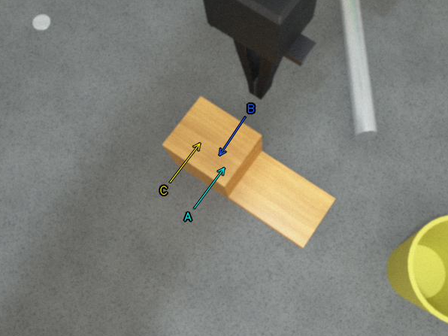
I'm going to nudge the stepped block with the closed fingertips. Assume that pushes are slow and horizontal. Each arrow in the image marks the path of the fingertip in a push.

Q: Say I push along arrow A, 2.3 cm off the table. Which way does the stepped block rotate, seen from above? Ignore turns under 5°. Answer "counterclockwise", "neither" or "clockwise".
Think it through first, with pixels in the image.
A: The push goes from [194, 208] to [223, 168].
In the image, it goes mostly up.
The center of mass is at [230, 161].
The push's line passes through the center of mass.
Pushing up, through the center of mass, slides it with almost no turn.
Answer: neither
